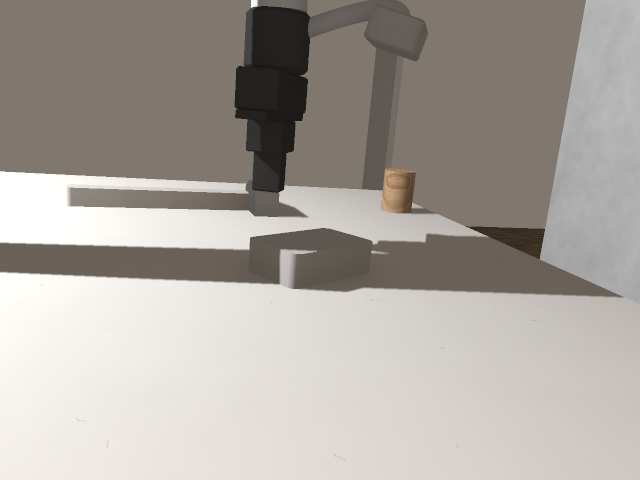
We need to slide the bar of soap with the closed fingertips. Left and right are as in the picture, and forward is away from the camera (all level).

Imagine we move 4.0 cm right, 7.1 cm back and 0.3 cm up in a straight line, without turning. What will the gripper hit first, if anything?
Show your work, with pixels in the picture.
Path of the gripper's tip: (268, 190) to (319, 205)
Height above the table: 4.4 cm to 4.7 cm
Nothing is in the way.
Answer: Nothing
